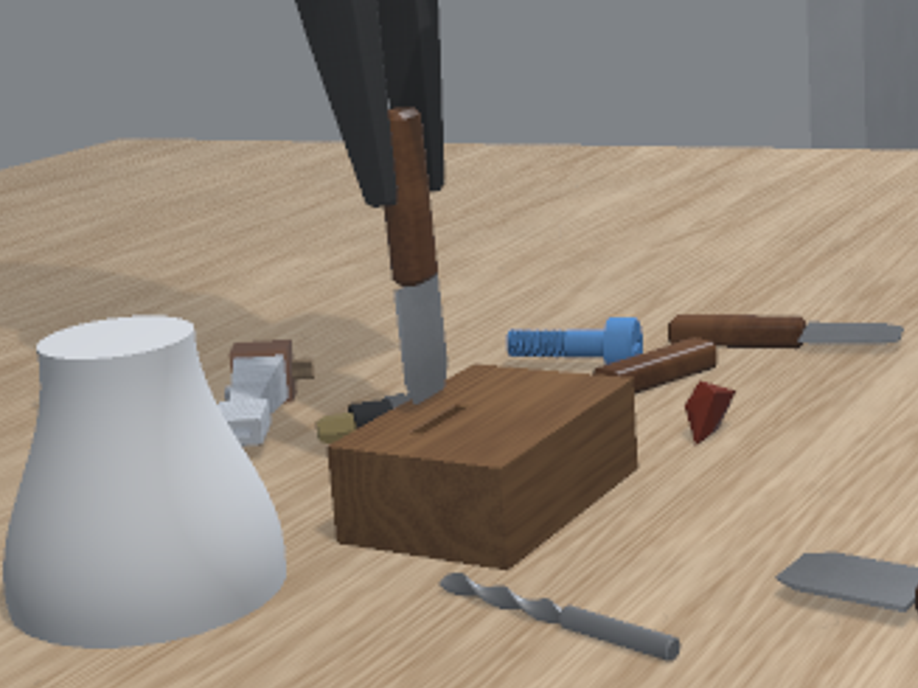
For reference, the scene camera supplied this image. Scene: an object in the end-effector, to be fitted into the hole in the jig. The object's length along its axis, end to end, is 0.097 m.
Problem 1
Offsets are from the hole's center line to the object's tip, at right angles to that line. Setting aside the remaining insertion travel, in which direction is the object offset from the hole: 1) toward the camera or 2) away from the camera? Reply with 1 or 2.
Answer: 2
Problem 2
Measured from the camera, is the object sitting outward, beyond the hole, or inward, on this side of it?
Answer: Outward
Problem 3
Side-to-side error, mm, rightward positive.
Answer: -2.4 mm
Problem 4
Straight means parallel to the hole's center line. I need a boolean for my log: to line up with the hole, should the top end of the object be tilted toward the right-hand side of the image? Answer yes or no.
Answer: yes
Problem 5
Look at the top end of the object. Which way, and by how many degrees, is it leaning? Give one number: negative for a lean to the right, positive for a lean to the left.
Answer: +2°
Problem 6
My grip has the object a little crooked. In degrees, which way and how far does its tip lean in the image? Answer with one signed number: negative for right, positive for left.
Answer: -2°
